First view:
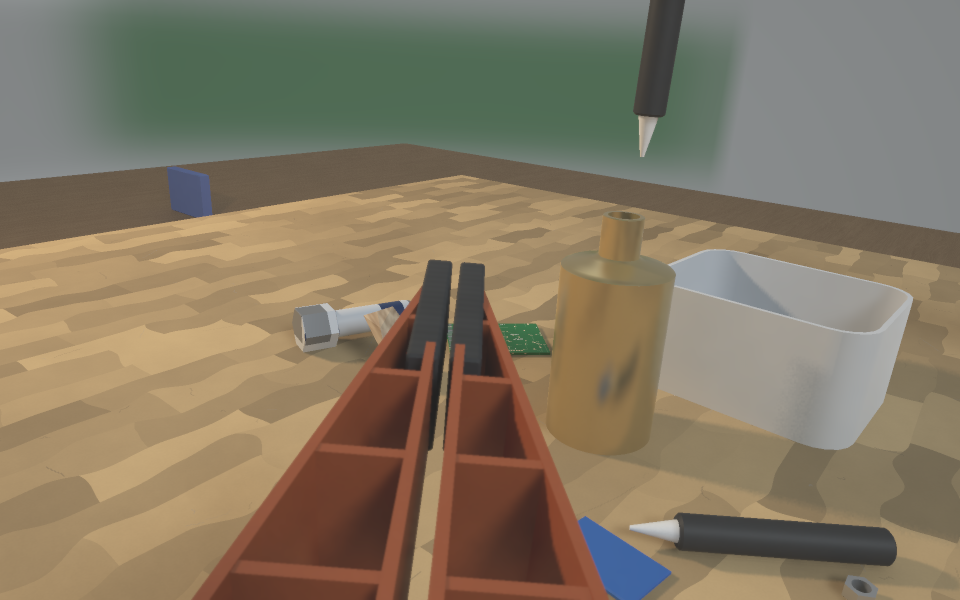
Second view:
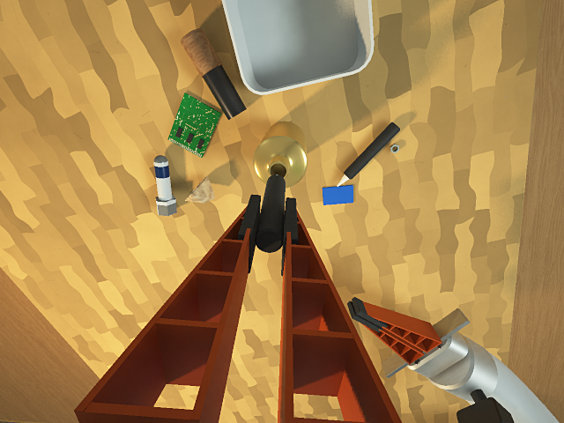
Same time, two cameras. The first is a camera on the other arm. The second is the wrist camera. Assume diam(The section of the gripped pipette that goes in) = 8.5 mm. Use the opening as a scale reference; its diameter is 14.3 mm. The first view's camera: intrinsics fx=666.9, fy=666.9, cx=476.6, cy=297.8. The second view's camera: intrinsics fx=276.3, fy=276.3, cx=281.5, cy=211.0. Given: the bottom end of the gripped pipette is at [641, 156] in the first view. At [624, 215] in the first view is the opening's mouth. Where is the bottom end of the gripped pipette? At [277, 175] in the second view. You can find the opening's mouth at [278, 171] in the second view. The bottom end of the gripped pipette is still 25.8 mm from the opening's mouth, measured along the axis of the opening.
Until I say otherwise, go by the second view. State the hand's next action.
Shift the gripped pipette 5.5 mm farther from the camera. Then slide it straight in.
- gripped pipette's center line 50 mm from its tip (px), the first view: [662, 33]
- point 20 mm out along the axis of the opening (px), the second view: [276, 179]
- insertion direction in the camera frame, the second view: [0.06, -0.45, 0.89]
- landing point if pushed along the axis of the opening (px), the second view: [279, 165]
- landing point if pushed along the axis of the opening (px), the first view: [634, 214]
